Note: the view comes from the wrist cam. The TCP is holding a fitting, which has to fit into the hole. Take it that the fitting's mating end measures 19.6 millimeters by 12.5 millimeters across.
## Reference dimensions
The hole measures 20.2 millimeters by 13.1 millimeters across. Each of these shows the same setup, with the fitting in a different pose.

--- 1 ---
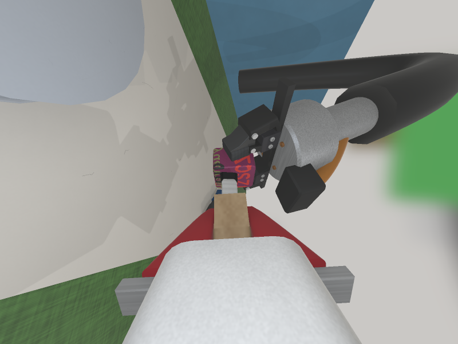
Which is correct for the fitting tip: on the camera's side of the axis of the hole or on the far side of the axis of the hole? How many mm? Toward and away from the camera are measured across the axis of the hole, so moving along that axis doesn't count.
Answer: 0.0 mm
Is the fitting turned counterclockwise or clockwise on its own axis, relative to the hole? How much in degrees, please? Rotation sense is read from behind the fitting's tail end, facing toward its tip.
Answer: 0.0°
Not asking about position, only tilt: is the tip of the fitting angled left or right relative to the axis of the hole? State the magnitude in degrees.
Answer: 0.0°
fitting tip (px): (229, 183)
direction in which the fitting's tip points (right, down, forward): [-0.05, -0.81, 0.58]

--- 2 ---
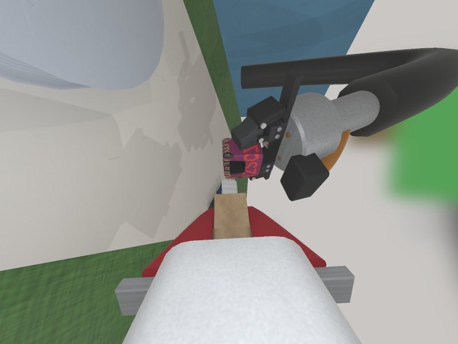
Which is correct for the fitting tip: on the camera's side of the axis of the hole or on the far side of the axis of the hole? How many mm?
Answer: camera's side, 1.2 mm
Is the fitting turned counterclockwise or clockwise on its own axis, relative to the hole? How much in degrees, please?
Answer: clockwise, 1.3°
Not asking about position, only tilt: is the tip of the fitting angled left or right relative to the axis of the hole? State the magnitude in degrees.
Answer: left, 0.1°
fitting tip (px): (229, 183)
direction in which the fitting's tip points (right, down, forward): [-0.05, -0.81, 0.58]

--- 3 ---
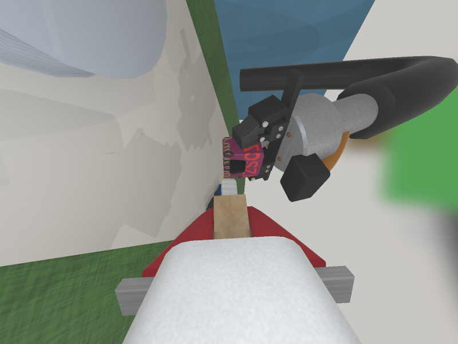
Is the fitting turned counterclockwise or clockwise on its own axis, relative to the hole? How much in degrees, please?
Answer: counterclockwise, 1.5°
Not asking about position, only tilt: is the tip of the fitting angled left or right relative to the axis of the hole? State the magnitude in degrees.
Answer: left, 0.3°
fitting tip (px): (228, 183)
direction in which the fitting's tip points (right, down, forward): [-0.06, -0.85, 0.53]

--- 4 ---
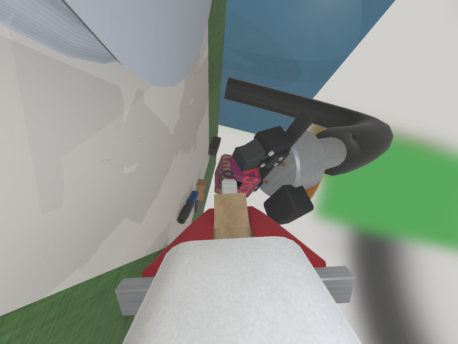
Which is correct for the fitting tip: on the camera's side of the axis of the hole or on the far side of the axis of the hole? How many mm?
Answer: camera's side, 5.7 mm
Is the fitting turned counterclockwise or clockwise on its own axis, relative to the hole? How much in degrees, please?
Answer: counterclockwise, 18.9°
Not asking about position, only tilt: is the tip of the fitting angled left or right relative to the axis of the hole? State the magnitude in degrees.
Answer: 0.0°
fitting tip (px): (229, 183)
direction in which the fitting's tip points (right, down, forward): [-0.05, -0.81, 0.58]
